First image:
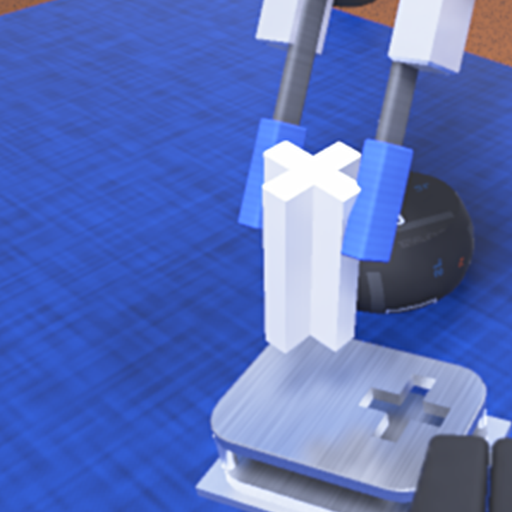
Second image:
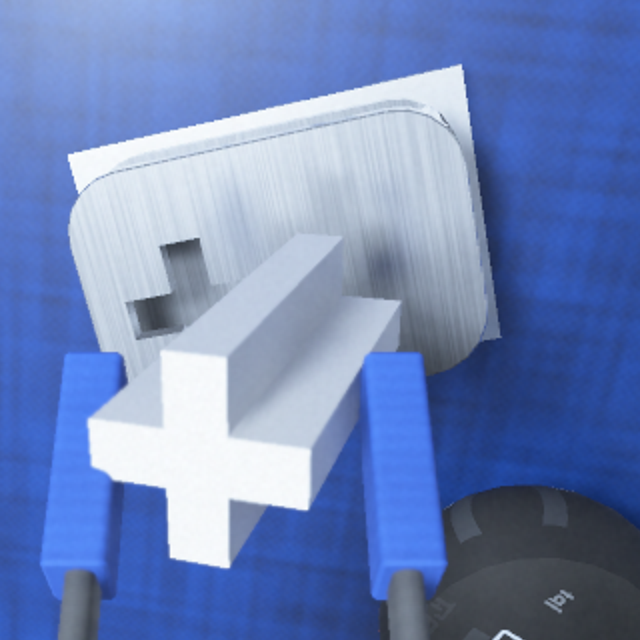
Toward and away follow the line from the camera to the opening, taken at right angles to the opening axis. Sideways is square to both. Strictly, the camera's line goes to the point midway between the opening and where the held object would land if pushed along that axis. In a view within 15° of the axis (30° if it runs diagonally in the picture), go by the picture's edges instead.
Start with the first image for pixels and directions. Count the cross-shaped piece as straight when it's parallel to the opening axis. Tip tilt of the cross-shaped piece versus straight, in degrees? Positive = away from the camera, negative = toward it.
+7.7°

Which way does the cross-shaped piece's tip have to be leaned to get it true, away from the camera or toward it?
Toward

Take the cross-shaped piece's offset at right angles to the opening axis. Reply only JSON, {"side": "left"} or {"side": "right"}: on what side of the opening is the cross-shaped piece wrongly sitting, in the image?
{"side": "left"}

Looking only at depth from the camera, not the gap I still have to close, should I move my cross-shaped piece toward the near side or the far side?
Toward the near side.

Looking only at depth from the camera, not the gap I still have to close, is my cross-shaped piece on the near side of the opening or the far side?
It's on the far side.

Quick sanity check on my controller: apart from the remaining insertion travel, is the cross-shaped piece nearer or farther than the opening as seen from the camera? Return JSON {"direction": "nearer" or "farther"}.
{"direction": "farther"}

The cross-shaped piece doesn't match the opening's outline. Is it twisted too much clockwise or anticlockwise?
clockwise

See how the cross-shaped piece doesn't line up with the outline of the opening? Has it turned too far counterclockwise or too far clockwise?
clockwise

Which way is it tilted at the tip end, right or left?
left

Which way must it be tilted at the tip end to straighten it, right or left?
right
